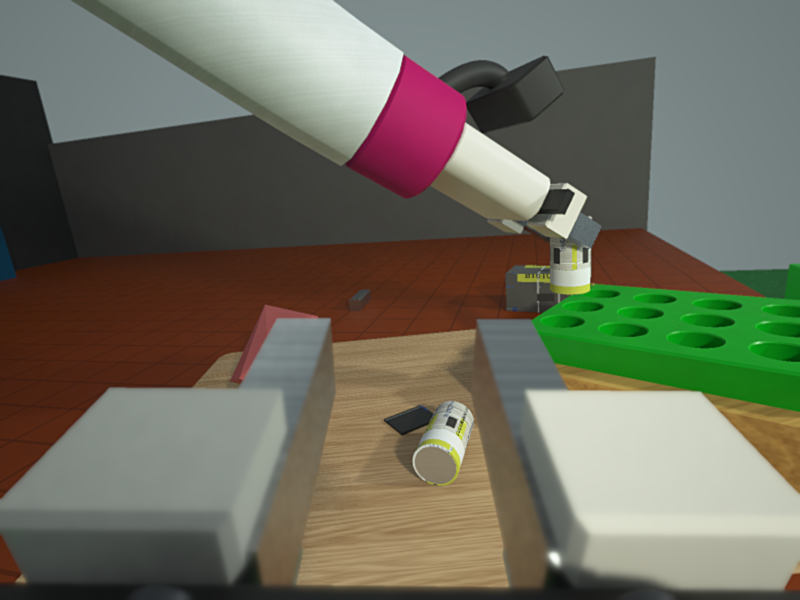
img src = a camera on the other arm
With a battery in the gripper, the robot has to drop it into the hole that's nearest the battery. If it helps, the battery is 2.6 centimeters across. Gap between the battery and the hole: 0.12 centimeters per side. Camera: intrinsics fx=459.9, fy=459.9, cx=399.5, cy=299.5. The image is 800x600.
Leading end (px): x=569, y=290
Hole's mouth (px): x=562, y=320
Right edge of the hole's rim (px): x=583, y=321
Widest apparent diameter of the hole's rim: 42 px
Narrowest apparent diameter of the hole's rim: 13 px
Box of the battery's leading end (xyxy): [550, 285, 589, 294]
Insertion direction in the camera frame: [0.09, 0.96, 0.26]
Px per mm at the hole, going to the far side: 0.4
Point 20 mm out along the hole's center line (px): x=562, y=293
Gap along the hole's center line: 22.2 mm
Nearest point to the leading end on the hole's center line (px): x=562, y=290
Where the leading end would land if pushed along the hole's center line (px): x=569, y=320
